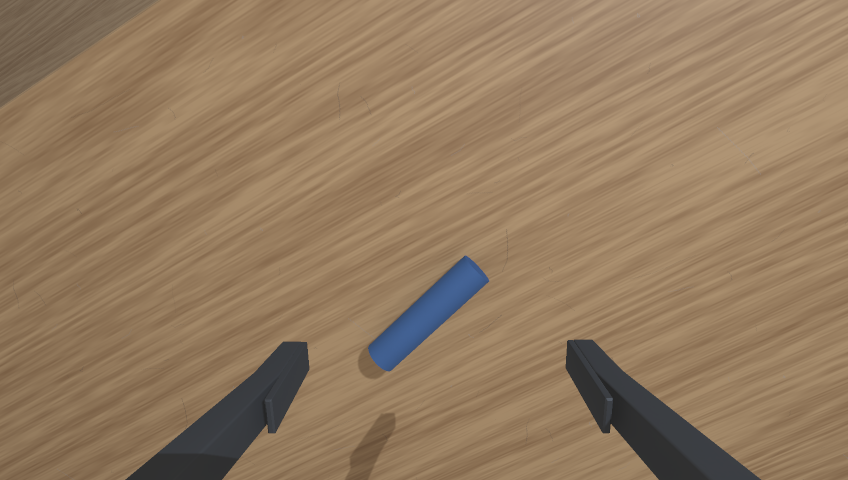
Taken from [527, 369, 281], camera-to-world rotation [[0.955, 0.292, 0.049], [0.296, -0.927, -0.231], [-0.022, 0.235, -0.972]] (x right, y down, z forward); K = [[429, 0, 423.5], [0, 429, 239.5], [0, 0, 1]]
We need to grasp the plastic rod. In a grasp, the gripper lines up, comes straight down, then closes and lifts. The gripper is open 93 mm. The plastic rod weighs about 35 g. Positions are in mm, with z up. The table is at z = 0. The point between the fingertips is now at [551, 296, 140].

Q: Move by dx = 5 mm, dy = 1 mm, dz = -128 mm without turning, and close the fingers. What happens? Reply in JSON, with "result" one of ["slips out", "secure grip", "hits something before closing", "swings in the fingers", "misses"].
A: {"result": "slips out"}
